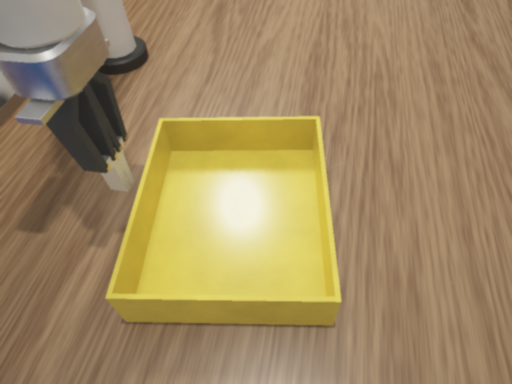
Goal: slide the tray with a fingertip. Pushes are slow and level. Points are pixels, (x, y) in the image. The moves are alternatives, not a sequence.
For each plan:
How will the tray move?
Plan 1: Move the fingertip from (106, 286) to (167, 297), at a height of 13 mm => It slides, and turns counterclockwise by about 15° (seen from above).
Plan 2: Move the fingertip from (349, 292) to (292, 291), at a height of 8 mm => It slides, and turns clockwise by about 15° (seen from above).
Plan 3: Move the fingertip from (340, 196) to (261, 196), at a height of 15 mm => It slides, and turns counterclockwise by about 5° (seen from above).
